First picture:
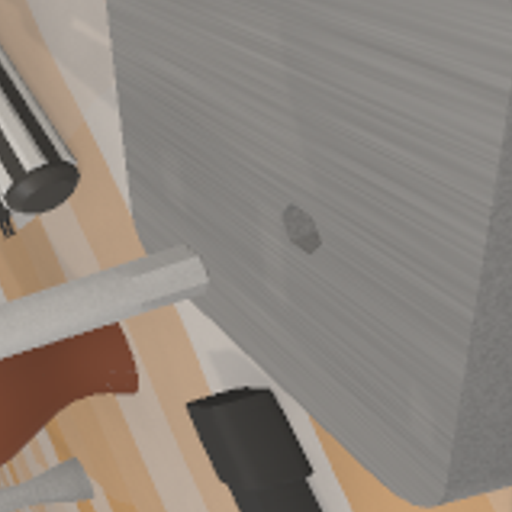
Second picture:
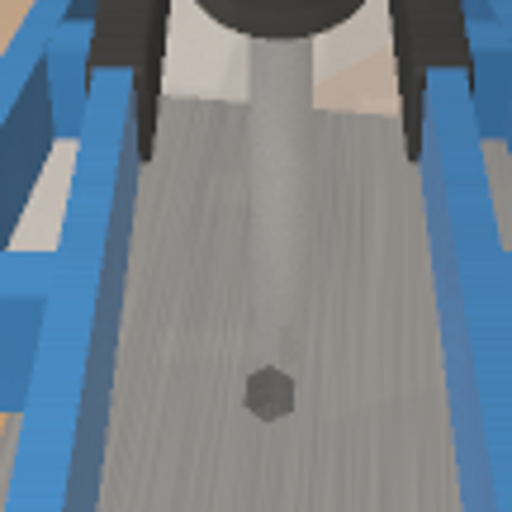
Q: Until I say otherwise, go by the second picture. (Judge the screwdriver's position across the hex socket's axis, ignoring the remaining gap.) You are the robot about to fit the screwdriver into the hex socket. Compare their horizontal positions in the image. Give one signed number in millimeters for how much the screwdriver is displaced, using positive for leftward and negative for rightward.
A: -1.5 mm
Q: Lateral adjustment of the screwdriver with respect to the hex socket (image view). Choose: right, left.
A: Left
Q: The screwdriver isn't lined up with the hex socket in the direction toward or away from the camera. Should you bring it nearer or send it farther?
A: Farther
